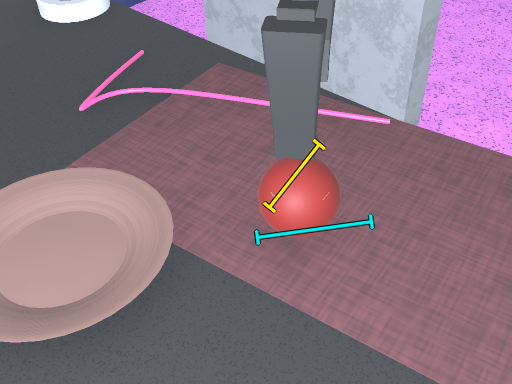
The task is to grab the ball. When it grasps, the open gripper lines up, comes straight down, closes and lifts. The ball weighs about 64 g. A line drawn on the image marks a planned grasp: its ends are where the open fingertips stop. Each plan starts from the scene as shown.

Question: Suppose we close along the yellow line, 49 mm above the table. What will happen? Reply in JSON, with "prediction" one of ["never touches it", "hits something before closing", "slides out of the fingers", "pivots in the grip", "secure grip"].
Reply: {"prediction": "slides out of the fingers"}

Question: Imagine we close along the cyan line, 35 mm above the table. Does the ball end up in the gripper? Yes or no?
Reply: No
